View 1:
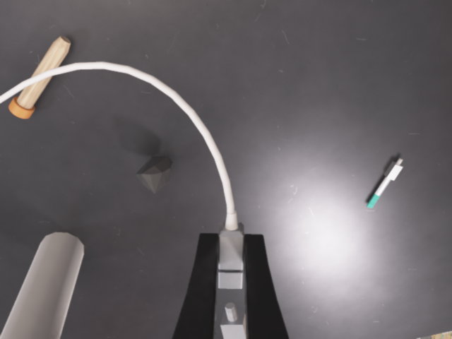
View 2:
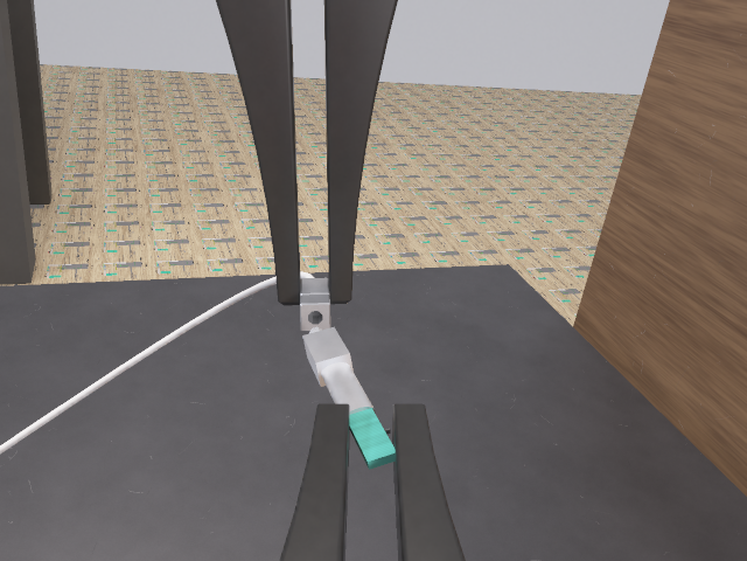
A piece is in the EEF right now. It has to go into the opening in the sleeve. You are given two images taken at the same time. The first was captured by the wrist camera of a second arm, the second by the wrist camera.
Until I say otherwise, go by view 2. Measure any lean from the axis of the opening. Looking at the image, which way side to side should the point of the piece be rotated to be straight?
Right
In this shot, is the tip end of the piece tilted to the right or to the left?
It's tilted to the left.
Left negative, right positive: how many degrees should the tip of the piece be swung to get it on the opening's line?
12°
